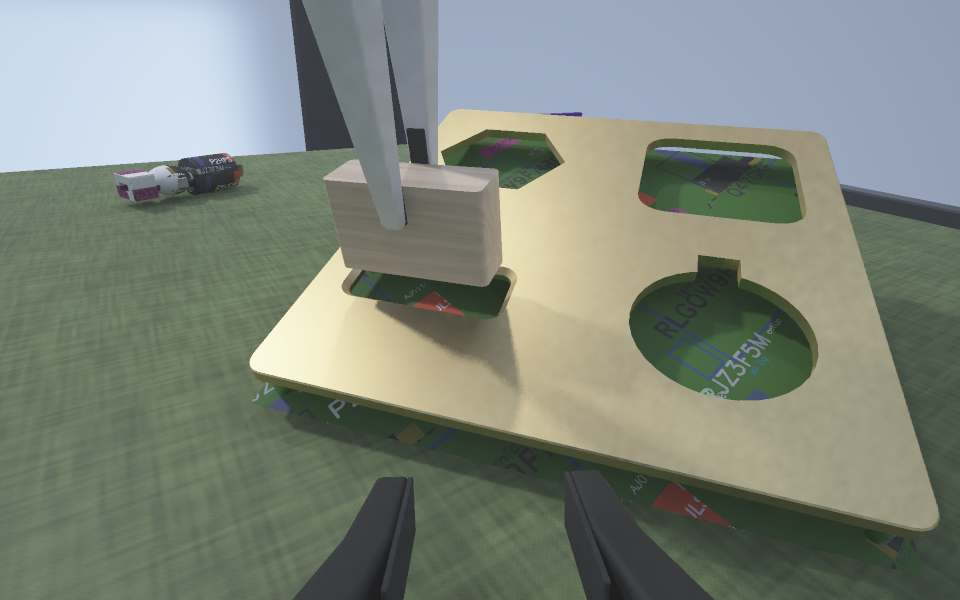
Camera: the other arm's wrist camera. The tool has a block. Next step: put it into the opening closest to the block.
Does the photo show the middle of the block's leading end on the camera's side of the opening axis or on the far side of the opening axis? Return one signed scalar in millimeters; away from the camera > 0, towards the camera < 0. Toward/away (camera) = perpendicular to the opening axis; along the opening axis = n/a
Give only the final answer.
-3.0
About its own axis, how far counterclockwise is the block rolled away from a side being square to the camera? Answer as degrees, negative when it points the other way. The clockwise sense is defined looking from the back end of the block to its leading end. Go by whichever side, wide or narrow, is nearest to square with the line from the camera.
-29
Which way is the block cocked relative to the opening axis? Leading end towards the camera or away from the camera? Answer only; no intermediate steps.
towards
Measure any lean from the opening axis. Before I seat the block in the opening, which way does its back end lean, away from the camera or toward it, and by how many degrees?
Away from the camera, by 8 degrees.
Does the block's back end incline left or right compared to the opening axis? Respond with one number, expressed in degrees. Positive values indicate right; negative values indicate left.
2
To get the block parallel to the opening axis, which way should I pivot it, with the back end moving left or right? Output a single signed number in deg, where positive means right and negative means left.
-2
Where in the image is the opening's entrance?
(428, 281)
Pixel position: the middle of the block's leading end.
(422, 263)
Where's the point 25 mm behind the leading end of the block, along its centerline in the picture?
(411, 184)
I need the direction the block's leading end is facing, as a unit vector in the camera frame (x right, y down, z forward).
[0.07, 0.82, 0.57]
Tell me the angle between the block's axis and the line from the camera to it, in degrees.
60°
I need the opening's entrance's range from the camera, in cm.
16.6 cm
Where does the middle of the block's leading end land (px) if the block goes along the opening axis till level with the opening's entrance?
(427, 287)
